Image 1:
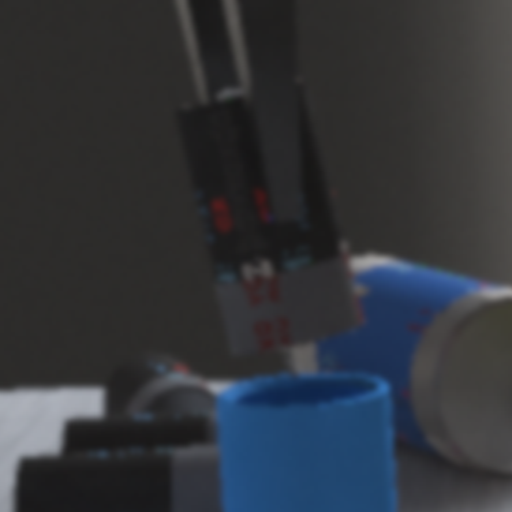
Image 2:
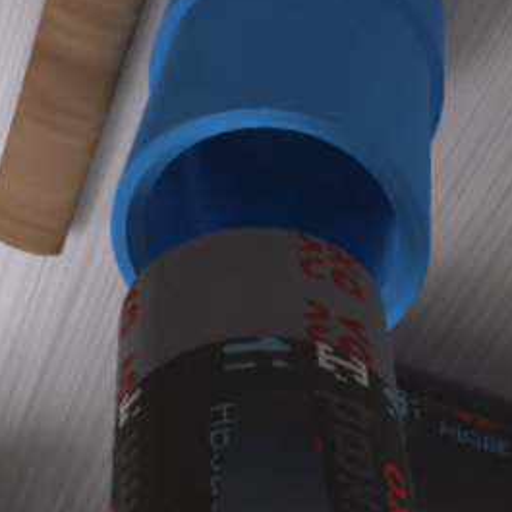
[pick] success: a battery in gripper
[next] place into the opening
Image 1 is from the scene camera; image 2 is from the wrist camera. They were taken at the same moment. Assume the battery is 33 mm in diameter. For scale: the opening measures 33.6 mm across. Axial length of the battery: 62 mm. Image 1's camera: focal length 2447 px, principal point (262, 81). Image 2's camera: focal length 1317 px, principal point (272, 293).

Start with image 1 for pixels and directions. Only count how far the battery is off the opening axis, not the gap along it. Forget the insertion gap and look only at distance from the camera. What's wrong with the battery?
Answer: Too far from the camera.
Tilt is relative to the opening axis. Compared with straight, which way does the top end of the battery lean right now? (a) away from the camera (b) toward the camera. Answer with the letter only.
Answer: a
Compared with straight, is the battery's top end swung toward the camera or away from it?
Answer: The top end is swung away from the camera.
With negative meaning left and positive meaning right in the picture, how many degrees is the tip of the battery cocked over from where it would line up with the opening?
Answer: 10°
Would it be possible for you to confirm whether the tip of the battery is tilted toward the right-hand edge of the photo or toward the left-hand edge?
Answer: It is tilted toward the right-hand edge.
